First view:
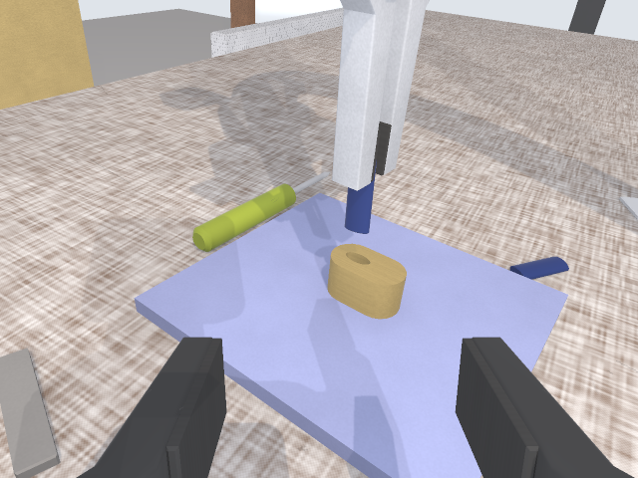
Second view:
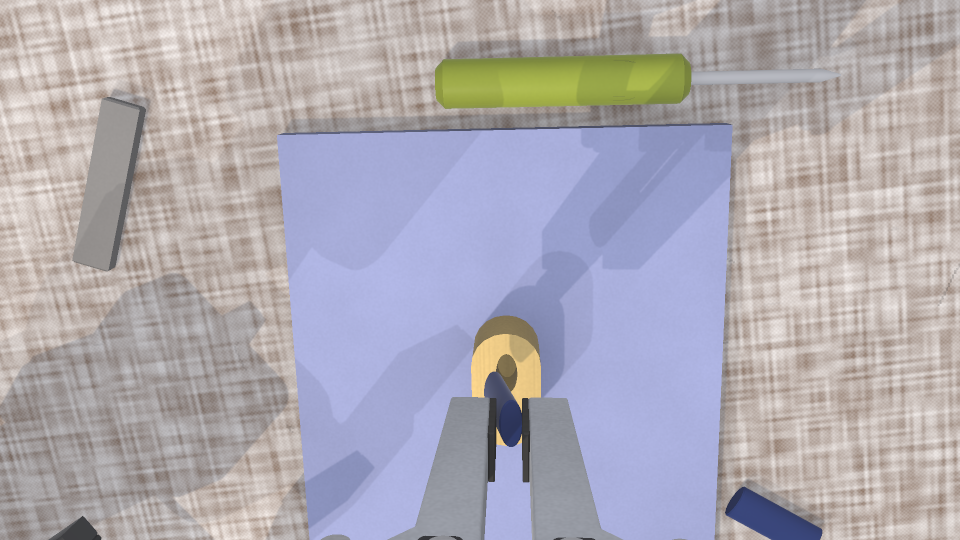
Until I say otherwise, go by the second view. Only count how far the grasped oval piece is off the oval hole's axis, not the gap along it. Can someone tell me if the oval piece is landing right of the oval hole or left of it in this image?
It's landing left of it.

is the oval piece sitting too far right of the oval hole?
no

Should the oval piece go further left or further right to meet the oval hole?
right

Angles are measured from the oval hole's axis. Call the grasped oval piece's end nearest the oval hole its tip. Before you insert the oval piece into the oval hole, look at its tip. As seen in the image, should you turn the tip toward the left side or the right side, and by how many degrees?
The right side, 8 degrees

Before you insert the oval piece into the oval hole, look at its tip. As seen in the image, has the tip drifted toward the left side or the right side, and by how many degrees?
The left side, 8 degrees

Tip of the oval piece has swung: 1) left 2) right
1

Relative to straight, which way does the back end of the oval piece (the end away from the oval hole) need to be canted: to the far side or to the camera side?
Far side
